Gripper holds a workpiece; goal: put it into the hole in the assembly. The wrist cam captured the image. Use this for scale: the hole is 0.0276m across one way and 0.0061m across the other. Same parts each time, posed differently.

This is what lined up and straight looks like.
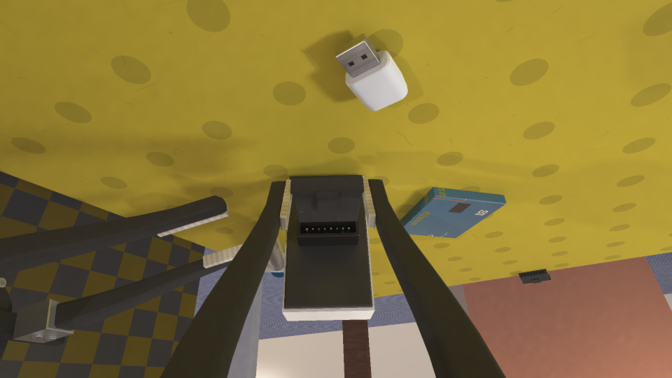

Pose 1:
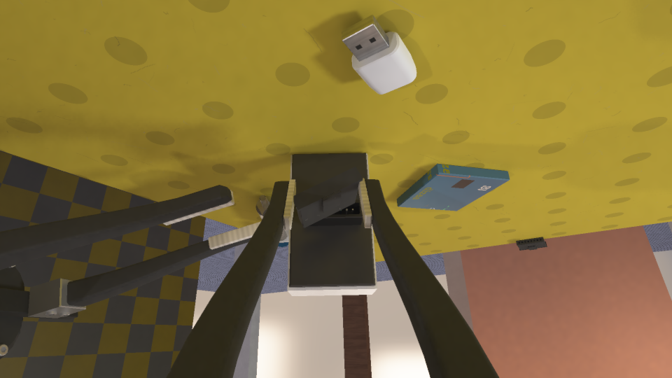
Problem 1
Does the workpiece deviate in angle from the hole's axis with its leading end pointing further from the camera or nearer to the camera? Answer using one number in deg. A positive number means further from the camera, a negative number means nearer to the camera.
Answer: 2
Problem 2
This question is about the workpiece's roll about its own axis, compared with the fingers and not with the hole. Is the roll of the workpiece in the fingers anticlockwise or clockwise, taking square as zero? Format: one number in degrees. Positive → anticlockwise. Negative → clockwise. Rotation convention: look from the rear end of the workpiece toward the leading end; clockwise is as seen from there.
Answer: 26
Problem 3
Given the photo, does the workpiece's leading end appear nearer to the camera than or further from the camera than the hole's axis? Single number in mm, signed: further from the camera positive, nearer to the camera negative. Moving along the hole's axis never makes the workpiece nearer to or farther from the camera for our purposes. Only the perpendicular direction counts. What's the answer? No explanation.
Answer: -3.9
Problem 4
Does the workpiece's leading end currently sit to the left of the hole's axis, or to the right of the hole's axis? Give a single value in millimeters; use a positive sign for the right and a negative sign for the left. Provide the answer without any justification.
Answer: -2.2
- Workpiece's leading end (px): [327, 210]
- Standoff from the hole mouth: 8.4 mm

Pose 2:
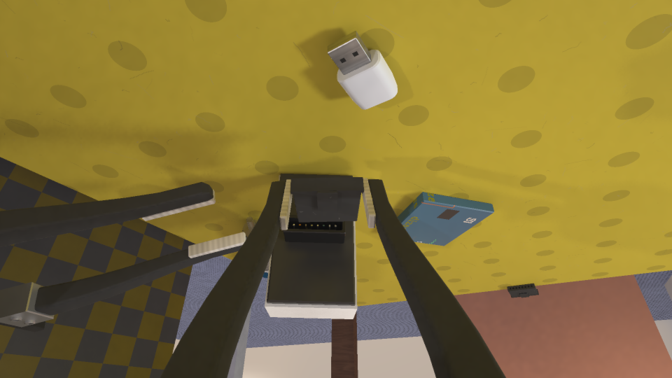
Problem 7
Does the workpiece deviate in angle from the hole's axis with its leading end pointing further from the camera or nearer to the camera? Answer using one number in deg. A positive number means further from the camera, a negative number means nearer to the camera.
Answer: 2
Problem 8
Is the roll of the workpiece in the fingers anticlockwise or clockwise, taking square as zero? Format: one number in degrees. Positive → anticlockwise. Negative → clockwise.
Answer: 0
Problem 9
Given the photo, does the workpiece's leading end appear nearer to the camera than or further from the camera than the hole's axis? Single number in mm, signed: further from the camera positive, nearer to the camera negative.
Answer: -2.4
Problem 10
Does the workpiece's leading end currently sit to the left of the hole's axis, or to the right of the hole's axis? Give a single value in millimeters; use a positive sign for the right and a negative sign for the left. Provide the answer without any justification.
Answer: 6.1
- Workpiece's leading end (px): [327, 216]
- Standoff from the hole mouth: 12.8 mm

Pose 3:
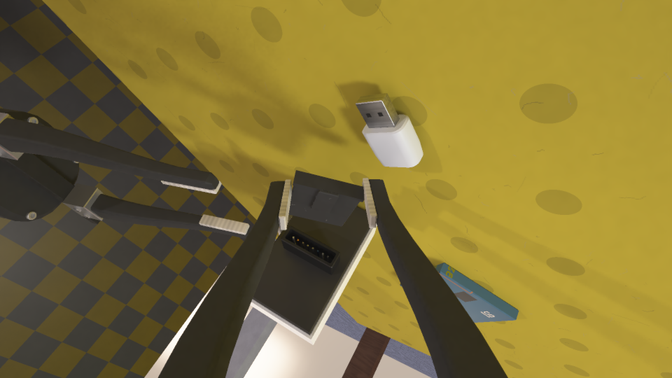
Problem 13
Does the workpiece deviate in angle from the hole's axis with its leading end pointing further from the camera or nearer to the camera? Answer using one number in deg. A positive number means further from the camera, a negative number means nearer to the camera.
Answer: 3
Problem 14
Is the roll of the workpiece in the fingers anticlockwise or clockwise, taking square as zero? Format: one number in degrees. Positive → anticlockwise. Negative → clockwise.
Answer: -9
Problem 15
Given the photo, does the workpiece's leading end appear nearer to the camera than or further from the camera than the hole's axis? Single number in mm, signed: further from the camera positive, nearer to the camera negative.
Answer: 5.3
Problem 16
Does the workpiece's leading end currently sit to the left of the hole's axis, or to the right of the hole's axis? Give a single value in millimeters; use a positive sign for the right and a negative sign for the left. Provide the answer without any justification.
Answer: 3.9
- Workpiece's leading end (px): [314, 215]
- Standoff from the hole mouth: 24.0 mm

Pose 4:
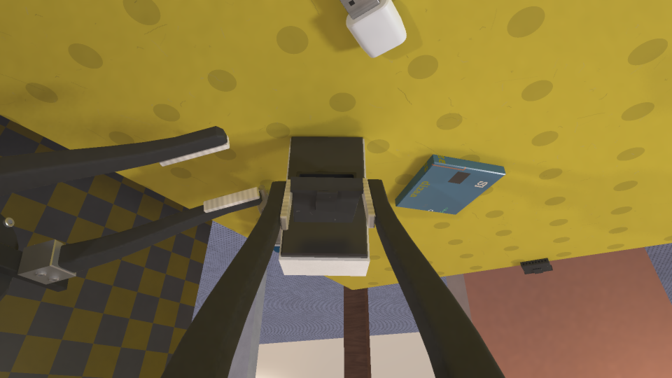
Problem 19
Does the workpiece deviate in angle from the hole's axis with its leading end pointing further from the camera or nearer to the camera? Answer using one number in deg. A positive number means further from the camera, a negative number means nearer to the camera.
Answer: 0
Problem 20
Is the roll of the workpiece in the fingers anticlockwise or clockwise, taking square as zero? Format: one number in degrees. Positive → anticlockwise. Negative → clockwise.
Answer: 0
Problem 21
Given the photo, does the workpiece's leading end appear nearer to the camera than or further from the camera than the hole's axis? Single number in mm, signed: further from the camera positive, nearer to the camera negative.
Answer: -23.0
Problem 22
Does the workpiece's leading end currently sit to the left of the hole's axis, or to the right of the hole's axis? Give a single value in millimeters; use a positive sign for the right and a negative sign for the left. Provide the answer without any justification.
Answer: -2.1
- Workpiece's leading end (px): [323, 217]
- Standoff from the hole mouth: 3.4 mm

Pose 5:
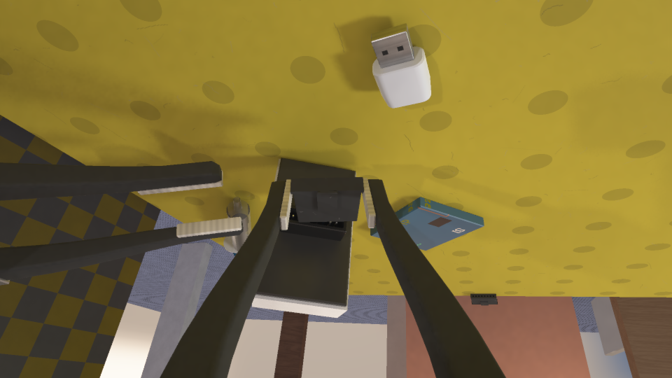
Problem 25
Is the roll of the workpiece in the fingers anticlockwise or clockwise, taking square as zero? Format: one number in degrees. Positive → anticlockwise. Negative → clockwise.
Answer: 0
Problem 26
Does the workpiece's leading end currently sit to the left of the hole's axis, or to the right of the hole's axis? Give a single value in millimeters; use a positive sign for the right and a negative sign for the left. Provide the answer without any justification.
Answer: 5.0
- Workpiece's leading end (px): [327, 216]
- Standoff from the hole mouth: 4.1 mm

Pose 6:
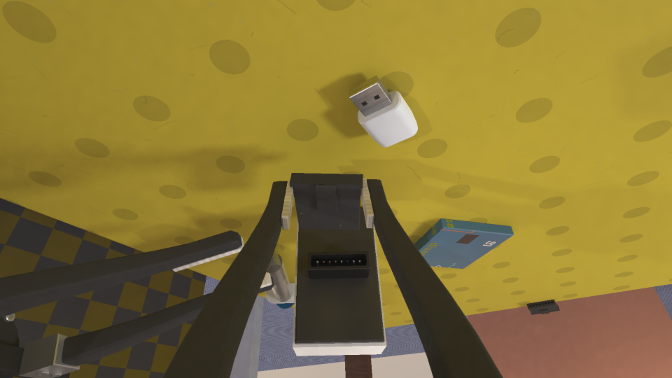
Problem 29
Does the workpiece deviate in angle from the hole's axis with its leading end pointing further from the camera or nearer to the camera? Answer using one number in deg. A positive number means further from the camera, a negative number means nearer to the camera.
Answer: -10
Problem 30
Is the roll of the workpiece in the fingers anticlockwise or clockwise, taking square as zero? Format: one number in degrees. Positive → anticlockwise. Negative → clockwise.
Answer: -5
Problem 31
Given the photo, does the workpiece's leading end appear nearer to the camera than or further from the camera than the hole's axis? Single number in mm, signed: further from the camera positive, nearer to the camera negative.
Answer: 7.0
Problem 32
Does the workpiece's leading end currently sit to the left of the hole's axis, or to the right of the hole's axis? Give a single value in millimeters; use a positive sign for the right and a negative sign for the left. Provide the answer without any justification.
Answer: -4.6
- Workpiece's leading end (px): [329, 224]
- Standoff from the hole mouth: 23.5 mm

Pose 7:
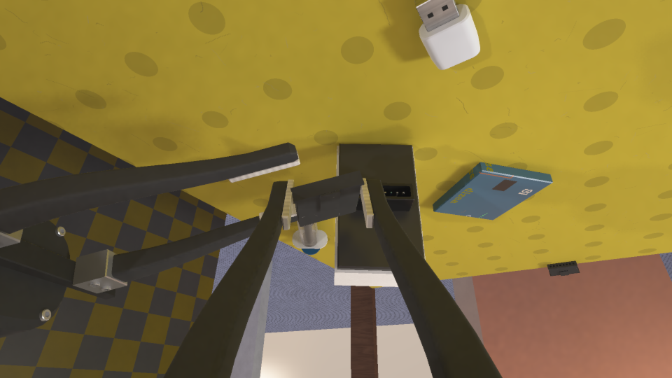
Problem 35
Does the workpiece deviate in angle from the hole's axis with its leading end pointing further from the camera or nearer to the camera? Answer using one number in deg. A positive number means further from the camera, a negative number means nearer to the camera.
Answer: 3
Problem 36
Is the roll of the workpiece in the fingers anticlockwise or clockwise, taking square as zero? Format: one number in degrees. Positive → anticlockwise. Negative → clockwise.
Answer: 16
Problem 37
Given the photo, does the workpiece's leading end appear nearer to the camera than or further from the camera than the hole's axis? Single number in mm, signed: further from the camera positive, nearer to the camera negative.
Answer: -18.6
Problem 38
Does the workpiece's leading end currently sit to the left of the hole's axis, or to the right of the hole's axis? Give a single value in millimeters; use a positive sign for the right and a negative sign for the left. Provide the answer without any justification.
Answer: -25.2
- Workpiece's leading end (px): [326, 214]
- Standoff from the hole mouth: 4.0 mm
